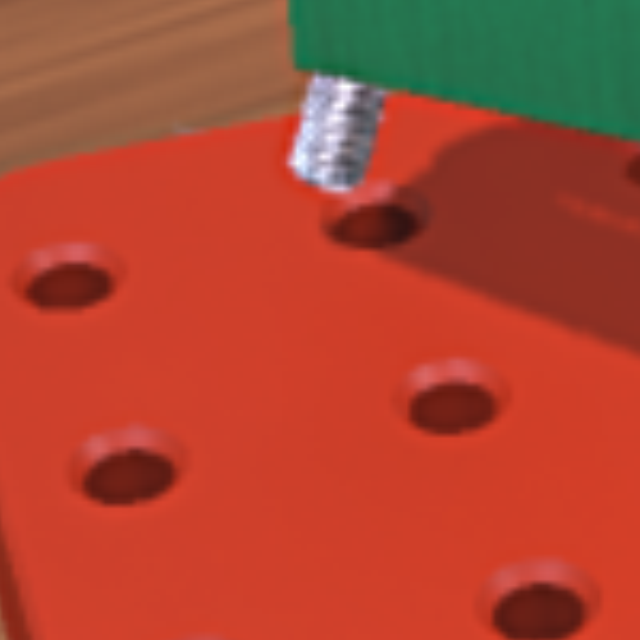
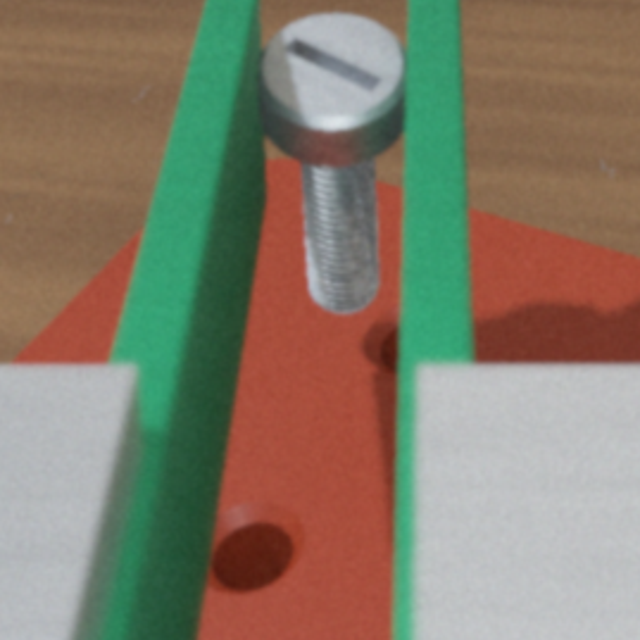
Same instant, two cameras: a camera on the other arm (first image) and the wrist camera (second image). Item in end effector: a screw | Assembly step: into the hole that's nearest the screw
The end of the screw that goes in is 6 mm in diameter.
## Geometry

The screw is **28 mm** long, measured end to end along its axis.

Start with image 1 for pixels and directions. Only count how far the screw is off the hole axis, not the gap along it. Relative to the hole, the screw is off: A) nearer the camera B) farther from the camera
A

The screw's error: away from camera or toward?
Toward the camera.

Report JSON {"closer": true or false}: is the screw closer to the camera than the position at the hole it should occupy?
{"closer": true}

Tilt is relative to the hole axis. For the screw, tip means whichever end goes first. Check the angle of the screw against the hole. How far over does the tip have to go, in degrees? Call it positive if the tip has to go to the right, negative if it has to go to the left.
+15°

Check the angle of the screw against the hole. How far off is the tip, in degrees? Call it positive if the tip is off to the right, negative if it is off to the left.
-15°

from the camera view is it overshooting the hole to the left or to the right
to the left
